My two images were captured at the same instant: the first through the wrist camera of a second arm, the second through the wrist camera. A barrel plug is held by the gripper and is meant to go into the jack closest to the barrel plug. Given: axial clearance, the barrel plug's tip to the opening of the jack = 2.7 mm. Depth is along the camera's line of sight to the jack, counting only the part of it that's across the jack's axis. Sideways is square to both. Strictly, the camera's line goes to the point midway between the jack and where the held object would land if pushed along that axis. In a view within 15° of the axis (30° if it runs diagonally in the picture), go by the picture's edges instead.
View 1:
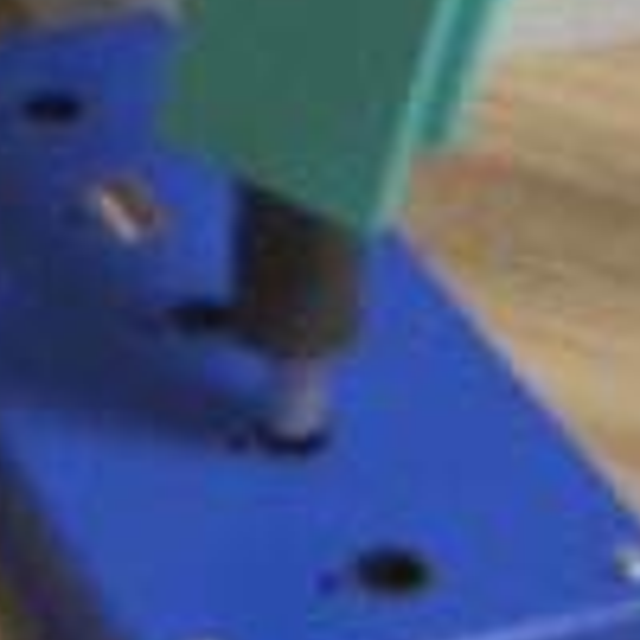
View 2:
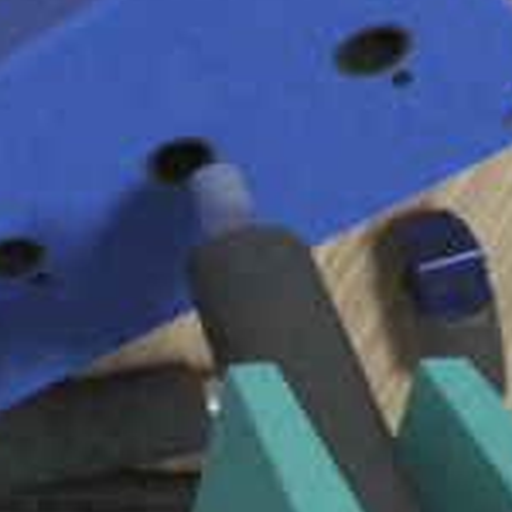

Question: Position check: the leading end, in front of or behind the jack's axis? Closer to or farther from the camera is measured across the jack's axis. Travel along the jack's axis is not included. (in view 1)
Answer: in front
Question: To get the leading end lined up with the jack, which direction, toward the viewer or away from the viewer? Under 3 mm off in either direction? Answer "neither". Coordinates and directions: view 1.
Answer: neither
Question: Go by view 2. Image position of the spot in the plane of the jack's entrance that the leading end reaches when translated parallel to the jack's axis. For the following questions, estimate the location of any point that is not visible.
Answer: [202, 154]
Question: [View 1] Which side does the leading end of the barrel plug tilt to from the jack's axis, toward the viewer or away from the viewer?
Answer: toward
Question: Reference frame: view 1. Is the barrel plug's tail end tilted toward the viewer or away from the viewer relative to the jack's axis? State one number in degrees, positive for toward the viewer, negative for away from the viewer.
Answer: -2
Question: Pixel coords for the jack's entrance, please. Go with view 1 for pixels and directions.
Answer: [291, 436]
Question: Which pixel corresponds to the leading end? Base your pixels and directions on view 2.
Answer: [211, 174]
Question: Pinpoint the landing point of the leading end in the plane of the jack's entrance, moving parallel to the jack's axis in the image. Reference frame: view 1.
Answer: [291, 450]
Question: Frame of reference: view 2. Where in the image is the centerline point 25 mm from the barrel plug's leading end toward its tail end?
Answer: [296, 390]
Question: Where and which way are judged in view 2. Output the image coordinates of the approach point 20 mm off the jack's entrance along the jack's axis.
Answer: [250, 321]
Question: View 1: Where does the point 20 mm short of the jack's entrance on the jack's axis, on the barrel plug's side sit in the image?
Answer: [298, 259]
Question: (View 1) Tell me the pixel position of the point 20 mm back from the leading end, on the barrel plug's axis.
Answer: [298, 243]
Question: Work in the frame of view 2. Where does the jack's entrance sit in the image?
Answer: [180, 160]
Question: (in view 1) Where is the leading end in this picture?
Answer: [292, 427]
